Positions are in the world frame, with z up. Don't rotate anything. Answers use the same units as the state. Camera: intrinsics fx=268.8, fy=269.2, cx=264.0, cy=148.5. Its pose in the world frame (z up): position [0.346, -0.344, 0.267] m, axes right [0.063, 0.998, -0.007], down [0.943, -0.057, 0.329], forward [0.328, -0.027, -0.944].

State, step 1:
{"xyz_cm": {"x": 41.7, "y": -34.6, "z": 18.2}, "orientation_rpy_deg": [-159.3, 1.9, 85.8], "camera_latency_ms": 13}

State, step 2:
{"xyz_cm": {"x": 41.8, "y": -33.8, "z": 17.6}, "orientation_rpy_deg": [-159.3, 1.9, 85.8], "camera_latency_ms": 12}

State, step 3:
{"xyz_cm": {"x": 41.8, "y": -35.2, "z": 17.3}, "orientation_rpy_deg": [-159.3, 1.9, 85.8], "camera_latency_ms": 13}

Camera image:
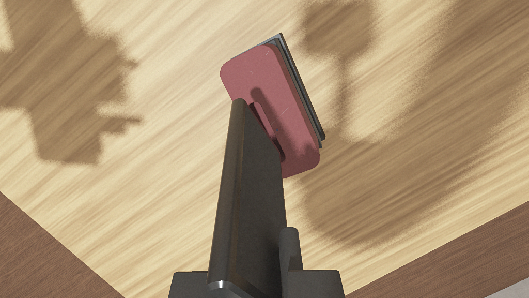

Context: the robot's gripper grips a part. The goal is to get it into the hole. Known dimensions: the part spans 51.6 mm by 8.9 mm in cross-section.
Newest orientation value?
[-159.3, 1.9, 85.8]
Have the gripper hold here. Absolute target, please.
{"x": 41.8, "y": -35.2, "z": 17.3}
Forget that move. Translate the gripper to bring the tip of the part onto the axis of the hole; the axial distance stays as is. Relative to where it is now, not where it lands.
{"x": 1.6, "y": 0.0, "z": -0.1}
